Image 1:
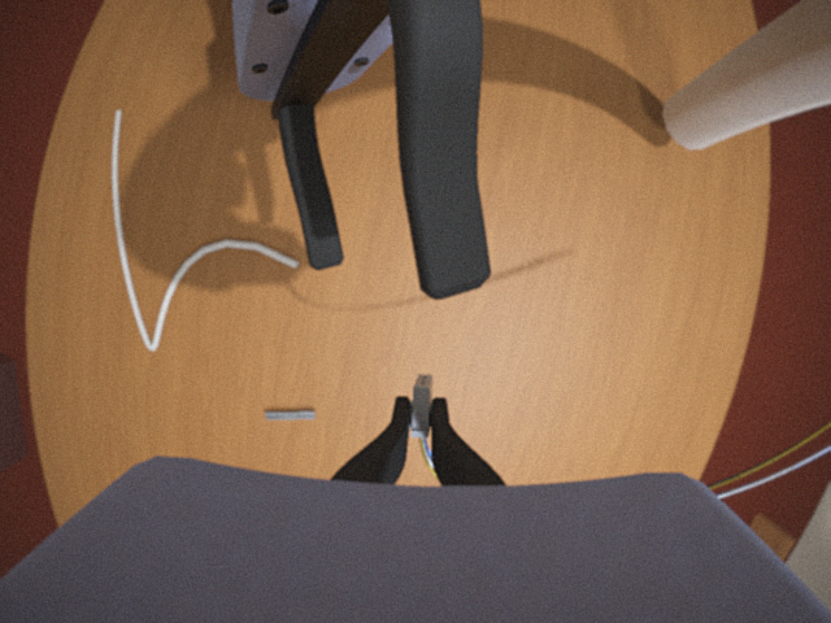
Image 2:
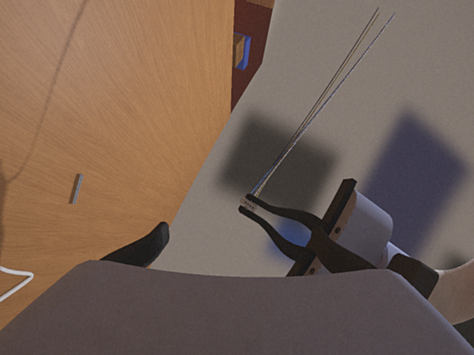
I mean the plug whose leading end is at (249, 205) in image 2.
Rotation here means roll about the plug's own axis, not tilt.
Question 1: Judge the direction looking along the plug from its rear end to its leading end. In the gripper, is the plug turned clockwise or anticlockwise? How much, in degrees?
6 degrees anticlockwise

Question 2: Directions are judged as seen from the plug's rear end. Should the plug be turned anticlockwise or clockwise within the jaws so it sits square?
Clockwise
